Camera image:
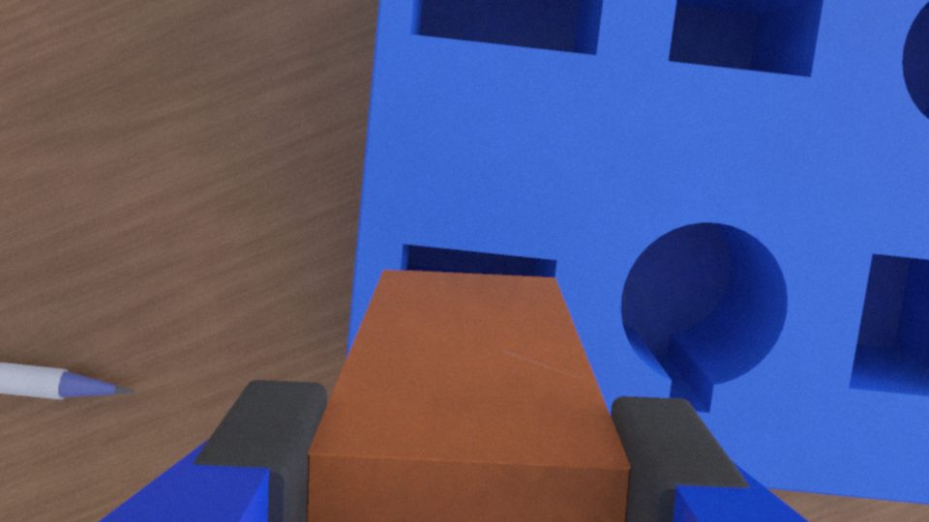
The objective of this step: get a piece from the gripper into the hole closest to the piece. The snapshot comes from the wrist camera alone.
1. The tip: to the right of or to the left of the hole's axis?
left
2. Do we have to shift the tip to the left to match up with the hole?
no
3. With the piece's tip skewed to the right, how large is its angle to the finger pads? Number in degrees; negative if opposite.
+1
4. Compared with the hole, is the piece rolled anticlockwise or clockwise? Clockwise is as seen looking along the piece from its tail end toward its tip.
anticlockwise
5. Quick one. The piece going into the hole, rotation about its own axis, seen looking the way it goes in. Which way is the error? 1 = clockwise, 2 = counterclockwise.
2
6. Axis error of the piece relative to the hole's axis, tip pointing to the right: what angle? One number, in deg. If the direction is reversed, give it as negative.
+1
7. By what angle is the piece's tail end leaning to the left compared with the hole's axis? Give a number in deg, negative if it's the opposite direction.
+1
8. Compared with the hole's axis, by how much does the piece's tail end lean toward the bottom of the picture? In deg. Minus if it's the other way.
+1
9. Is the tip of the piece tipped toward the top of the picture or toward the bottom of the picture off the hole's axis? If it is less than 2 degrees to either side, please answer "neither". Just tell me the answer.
neither
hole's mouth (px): (476, 281)
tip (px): (468, 304)
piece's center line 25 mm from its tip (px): (467, 344)
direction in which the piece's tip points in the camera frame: [-0.01, -0.19, 0.98]
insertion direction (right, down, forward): [-0.02, -0.17, 0.99]
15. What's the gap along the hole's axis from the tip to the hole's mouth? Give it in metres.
Hard to tell when looking along the axis: about 0.0170 to 0.0380 m. A side view would help.
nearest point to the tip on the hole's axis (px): (479, 308)
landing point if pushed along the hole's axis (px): (466, 278)
